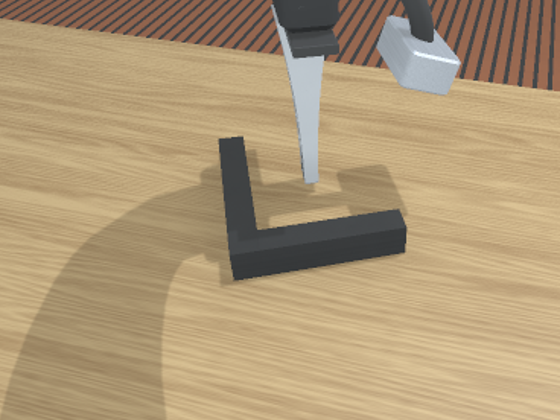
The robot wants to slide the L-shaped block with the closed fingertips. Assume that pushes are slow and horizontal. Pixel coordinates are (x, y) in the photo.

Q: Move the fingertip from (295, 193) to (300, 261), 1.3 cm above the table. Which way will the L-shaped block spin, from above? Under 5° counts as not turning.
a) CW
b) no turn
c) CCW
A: a
